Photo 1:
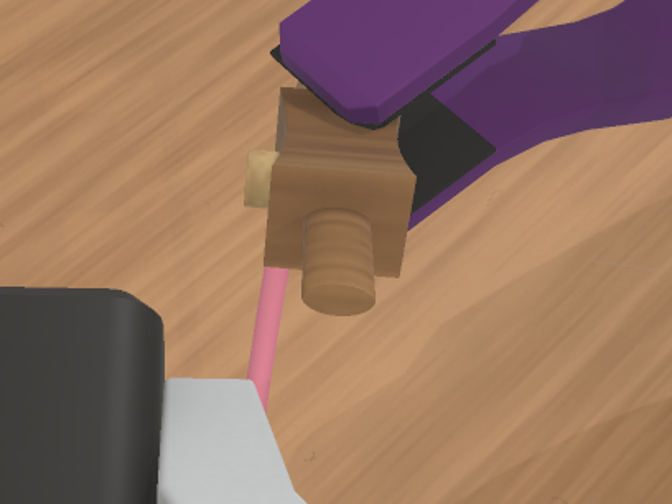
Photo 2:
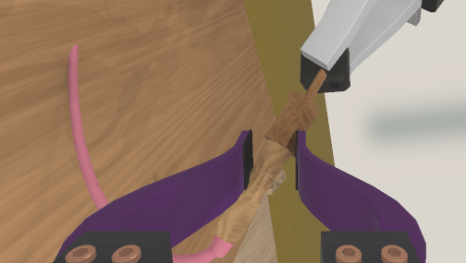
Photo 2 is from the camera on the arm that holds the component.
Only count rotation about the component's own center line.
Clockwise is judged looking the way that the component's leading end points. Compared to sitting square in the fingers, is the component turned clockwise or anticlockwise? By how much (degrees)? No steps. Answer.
Anticlockwise, 15°
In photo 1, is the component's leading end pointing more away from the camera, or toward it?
Toward
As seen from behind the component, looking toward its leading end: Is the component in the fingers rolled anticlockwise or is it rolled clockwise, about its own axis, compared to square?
Anticlockwise
